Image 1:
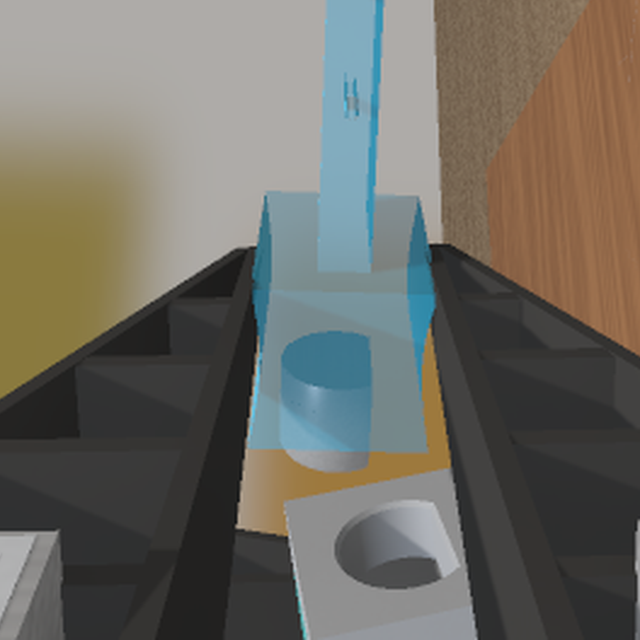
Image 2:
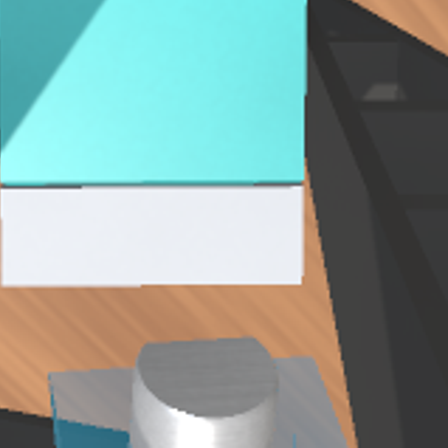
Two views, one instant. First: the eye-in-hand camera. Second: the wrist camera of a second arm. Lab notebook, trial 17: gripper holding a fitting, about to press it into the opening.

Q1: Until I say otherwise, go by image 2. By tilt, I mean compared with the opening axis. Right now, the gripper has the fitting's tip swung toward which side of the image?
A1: Right
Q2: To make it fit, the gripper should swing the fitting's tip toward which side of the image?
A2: Left
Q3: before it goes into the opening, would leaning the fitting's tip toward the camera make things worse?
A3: yes
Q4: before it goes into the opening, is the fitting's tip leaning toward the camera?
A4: yes
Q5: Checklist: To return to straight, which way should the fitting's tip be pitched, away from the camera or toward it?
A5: The tip should be pitched 8° away from the camera.
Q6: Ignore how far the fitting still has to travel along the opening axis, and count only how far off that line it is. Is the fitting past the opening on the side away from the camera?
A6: No
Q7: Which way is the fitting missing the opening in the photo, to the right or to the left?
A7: It's missing it to the right.
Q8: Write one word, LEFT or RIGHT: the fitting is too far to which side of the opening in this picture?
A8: RIGHT
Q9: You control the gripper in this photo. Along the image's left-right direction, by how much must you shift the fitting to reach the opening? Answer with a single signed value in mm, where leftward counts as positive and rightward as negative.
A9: +5.0 mm
